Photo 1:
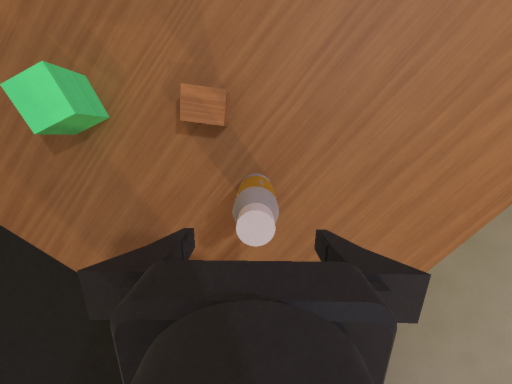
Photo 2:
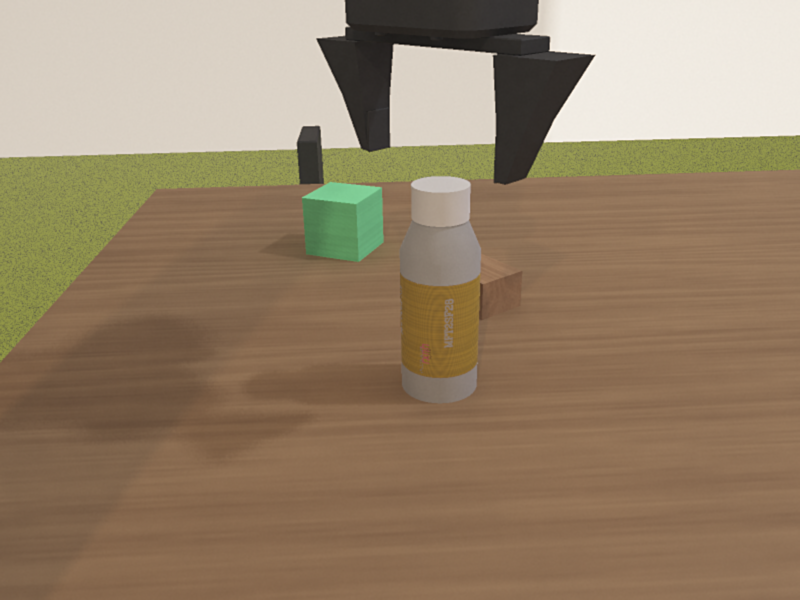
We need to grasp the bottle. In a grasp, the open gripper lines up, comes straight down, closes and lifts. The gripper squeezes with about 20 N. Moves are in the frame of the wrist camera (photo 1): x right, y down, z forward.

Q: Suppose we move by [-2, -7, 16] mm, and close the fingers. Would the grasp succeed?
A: Yes
